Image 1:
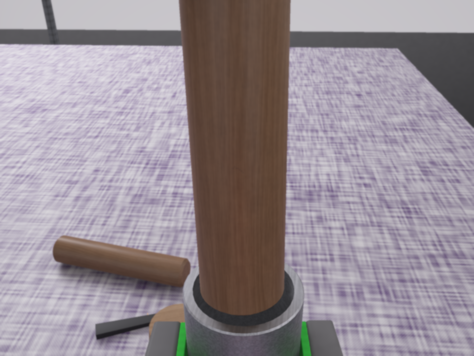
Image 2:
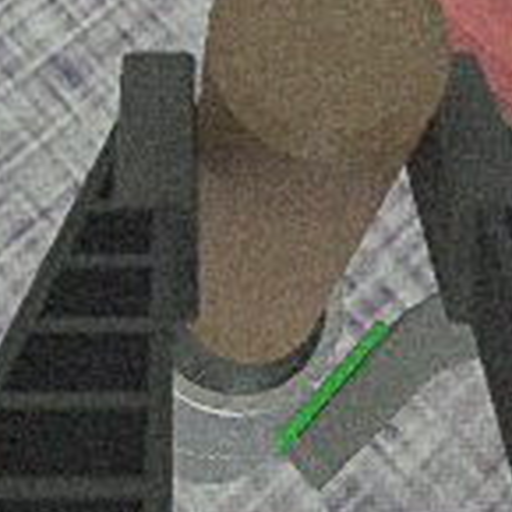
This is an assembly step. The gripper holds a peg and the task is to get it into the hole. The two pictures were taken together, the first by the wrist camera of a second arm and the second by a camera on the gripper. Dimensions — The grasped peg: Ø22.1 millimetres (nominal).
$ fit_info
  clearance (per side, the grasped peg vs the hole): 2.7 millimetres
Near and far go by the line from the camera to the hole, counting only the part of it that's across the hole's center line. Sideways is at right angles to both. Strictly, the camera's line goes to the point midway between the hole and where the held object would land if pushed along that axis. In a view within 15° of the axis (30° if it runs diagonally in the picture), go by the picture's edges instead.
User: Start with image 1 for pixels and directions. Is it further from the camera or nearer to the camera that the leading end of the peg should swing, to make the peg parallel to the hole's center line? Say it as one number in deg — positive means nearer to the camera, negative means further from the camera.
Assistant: -3.4

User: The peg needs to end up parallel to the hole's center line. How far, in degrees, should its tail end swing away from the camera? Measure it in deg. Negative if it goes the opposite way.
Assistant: -3.4

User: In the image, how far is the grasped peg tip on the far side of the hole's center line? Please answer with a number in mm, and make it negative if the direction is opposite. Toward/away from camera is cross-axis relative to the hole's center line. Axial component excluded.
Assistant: -2

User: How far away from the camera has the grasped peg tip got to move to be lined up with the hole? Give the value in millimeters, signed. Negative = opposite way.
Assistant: 2

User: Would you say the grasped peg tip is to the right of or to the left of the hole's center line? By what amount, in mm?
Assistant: 0 mm

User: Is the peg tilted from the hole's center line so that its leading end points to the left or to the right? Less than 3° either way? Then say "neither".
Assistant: neither

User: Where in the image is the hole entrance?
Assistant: (243, 287)

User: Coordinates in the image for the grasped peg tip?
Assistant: (242, 291)

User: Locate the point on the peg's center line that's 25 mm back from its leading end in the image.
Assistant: (240, 209)

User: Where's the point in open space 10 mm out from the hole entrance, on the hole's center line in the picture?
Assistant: (243, 258)

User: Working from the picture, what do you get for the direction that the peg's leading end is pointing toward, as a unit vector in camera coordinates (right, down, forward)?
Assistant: [0.03, 0.90, 0.43]

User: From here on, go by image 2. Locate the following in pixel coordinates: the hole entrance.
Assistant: (236, 300)

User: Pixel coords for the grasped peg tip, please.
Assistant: (248, 289)

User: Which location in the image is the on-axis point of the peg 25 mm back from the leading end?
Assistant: (260, 251)

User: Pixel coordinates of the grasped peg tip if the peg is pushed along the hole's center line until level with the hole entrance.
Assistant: (248, 290)

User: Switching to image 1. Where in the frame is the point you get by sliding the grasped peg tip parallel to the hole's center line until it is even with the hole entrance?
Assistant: (242, 293)

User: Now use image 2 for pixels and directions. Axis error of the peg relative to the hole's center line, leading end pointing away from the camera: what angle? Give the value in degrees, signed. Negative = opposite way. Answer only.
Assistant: 3.5

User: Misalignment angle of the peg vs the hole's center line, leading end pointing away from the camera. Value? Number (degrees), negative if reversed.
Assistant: 3.5
